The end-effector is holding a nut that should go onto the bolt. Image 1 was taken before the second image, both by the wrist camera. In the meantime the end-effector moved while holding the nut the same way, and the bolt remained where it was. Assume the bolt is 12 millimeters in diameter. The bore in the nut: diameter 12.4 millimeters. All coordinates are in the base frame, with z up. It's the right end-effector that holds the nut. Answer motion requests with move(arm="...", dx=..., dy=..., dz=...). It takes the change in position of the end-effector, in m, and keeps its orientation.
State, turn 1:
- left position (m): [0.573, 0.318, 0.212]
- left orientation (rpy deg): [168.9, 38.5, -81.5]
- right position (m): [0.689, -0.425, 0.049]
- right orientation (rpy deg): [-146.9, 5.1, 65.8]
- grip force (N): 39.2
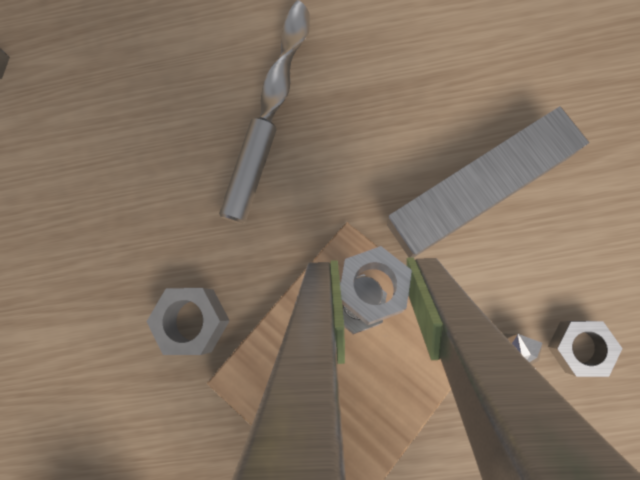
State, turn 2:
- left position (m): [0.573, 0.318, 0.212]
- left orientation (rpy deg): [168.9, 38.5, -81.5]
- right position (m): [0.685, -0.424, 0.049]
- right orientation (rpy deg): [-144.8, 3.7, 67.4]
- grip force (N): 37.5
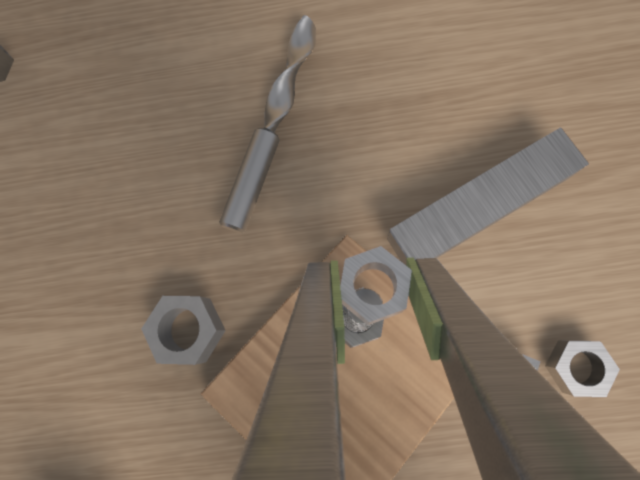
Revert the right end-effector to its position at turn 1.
move(arm="right", dx=0.004, dy=-0.001, dz=0.000)

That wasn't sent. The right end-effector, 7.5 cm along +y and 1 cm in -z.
move(arm="right", dx=0.000, dy=0.075, dz=-0.010)
